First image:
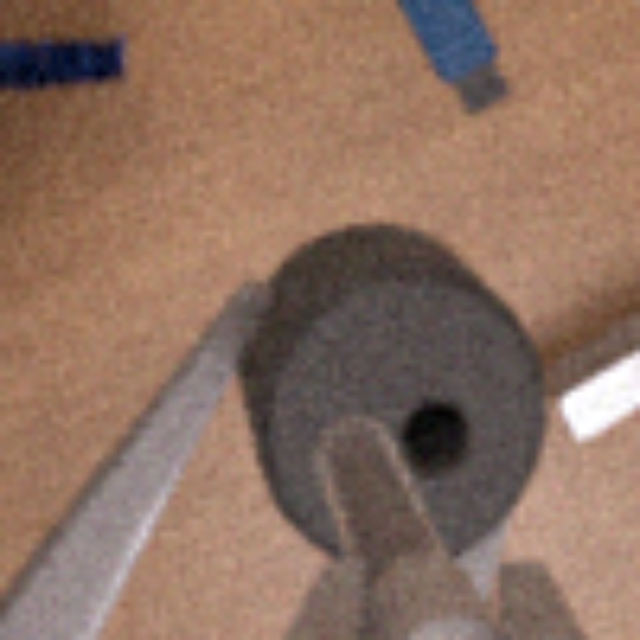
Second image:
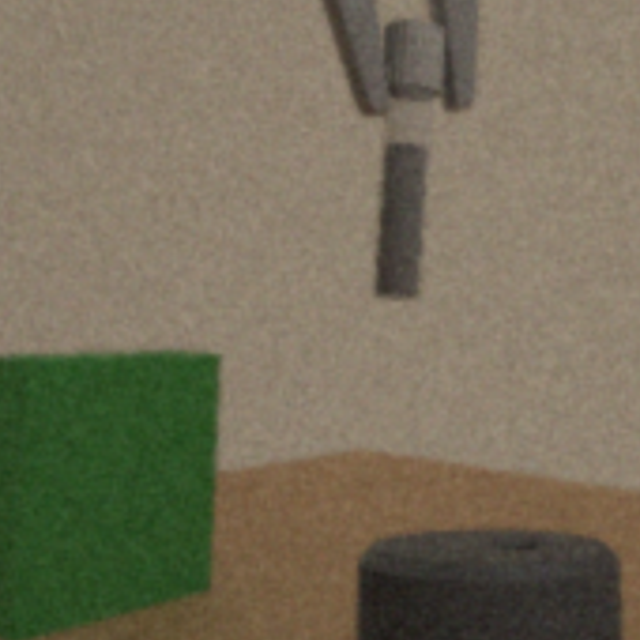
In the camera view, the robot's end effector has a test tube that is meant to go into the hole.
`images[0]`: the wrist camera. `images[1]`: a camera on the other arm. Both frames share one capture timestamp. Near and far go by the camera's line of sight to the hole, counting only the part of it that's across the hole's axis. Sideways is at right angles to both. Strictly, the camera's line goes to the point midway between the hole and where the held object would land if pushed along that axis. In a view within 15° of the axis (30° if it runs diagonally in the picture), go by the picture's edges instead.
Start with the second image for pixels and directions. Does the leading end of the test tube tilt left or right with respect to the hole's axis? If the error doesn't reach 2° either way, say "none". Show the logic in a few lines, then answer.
Leading end at (396, 299)
50 mm back along its center line: (413, 55)
If it were straight, that would be at (400, 59)
The difference has a component of 13.5 px right
At about 4.86 px/mm, that's 13.5 / 4.86 = 2.8 mm
Its rear end leans asin(2.8 / 50) = 3° that way, so its leading end points left
Answer: left

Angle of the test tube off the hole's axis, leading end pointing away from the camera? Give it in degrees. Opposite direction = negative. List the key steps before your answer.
If it were straight, the test tube would be seen about 97° from end-on
It's seen about 93° from end-on
Its rear end leans 97 - 93 = 4° closer to the camera, so its leading end points farther from the camera
Answer: 4

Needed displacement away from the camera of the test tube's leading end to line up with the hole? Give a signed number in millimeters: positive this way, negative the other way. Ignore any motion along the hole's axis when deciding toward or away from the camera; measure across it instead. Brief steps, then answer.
The second image: leading end at (396, 299), hole at (520, 544)
The first image: leading end at (352, 450), hole at (436, 437)
Let g be the gap along the axis, d the offset away from the second image's camera, and s the offset to the right in the second image
s ≈ -24.0 mm
In the second image it looks 45.6 mm out along the axis: 0.99 g + 0.13 d + 0.01 s = 45.6
In the first image it looks -9.9 mm across the axis (right is positive): 0.83 d + 0.56 s = -9.9
Solving: g = 45.7 mm, d = 4.3 mm
Answer: -4.3
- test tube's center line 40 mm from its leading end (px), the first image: (416, 603)
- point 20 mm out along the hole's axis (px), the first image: (462, 480)
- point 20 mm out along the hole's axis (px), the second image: (519, 433)
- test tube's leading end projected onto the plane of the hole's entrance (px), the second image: (391, 541)
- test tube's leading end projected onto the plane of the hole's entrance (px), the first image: (311, 357)
